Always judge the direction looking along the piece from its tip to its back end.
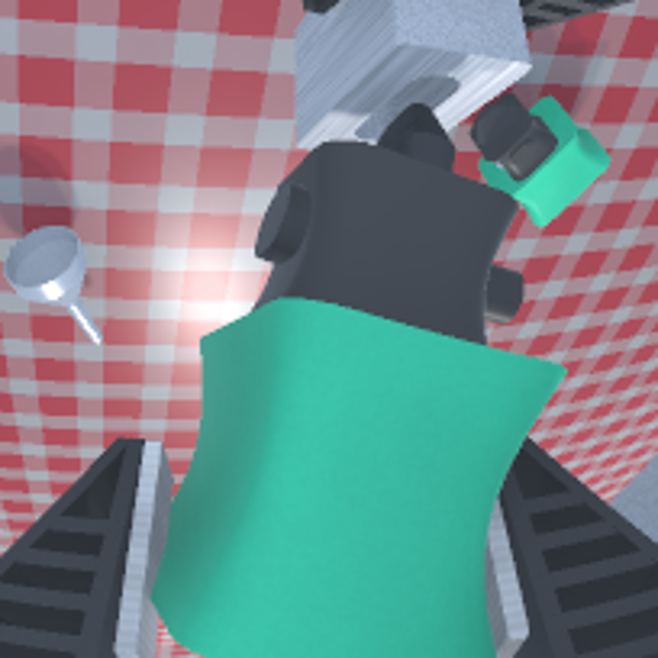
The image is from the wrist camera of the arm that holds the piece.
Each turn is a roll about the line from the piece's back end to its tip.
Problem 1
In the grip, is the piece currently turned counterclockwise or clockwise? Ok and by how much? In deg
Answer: 20 degrees counterclockwise
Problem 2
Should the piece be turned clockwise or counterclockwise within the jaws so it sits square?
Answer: clockwise
